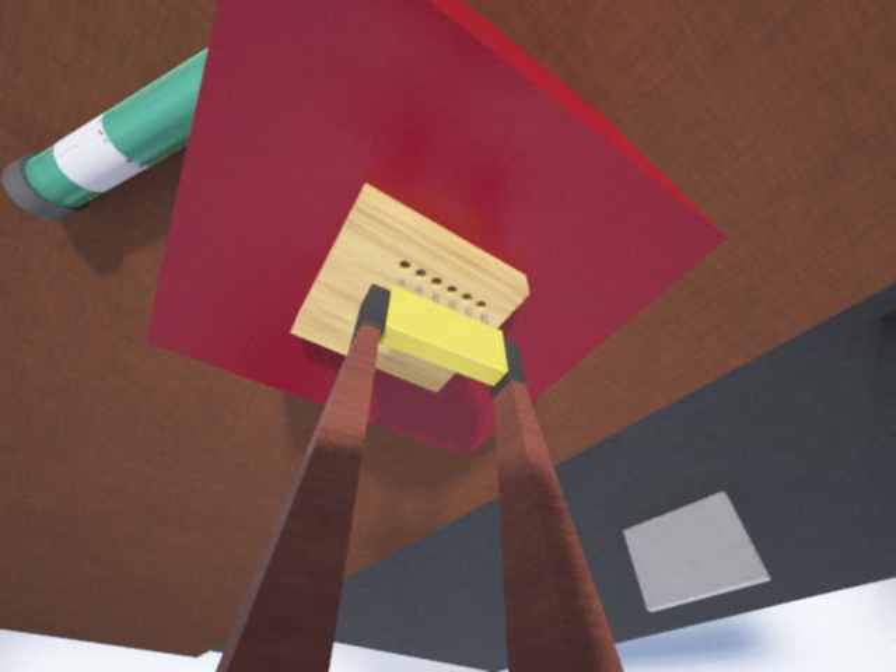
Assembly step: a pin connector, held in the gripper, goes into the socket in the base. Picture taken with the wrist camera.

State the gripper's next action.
Twist the pin connector 4° clockwise, as seen from its tail end. Then push it straight in.
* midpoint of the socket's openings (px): [444, 286]
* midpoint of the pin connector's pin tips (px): [444, 299]
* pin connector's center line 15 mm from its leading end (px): [444, 335]
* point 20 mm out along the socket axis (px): [443, 333]
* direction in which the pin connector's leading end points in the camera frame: [0.00, -0.66, 0.75]
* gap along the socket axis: 5.9 mm
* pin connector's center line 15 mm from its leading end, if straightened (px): [444, 336]
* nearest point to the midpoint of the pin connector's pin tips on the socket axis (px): [444, 299]
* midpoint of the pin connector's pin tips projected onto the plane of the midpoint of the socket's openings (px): [444, 286]
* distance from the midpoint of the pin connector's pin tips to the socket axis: 0.0 mm
